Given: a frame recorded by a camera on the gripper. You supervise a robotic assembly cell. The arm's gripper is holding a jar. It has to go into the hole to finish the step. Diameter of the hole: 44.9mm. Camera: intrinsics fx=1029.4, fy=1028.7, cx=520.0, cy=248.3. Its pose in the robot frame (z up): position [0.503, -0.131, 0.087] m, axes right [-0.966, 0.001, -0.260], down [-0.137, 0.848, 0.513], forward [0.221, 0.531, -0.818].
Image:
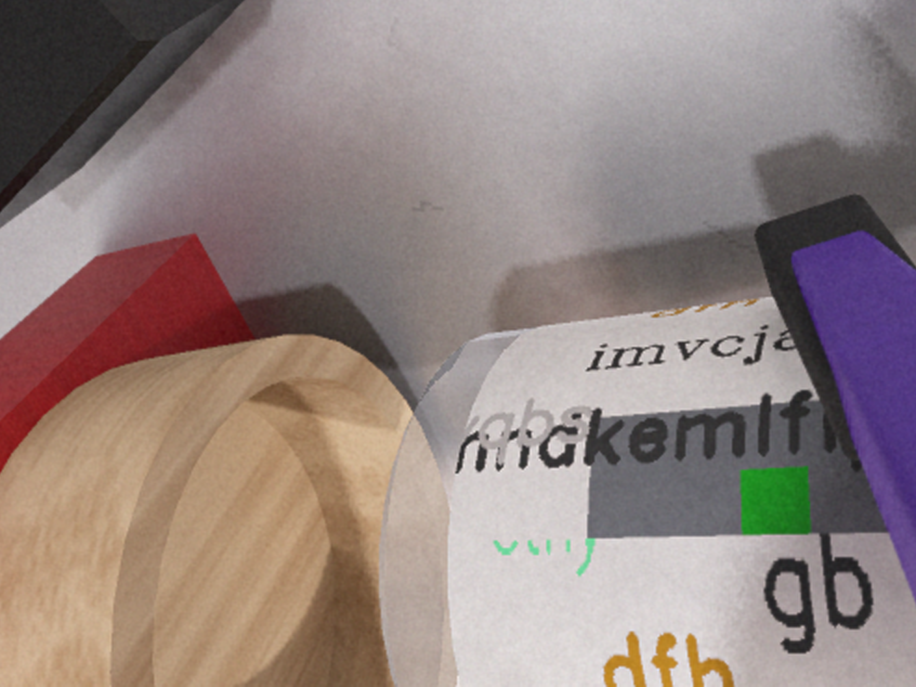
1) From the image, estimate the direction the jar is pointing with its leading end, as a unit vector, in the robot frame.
[0.93, 0.37, -0.07]
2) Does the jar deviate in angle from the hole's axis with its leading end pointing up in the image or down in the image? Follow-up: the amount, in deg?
up, 3°
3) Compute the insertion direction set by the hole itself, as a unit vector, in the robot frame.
[0.93, 0.36, 0.00]
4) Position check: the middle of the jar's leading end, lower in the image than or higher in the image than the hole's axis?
higher
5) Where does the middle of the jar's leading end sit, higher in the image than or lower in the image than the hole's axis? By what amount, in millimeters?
higher, 4 mm
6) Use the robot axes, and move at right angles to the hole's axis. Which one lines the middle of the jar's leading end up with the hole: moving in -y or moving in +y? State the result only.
+y
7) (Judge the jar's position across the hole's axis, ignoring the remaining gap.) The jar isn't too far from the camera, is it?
No, it isn't.
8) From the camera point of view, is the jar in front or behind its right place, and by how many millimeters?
In front, 4 mm
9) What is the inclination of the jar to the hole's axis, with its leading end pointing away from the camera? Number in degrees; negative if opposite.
4
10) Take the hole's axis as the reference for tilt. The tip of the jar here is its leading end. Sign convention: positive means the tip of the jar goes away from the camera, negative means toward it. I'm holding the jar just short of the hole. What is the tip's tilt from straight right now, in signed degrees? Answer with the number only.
4
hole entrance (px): (327, 611)
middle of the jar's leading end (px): (499, 559)
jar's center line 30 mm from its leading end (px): (861, 555)
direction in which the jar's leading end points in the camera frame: [-0.87, 0.15, 0.46]
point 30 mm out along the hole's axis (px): (623, 598)
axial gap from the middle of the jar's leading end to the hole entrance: 21 mm
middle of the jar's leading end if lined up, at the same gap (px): (521, 602)
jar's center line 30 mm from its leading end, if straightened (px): (863, 536)
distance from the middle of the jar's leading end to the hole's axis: 5 mm
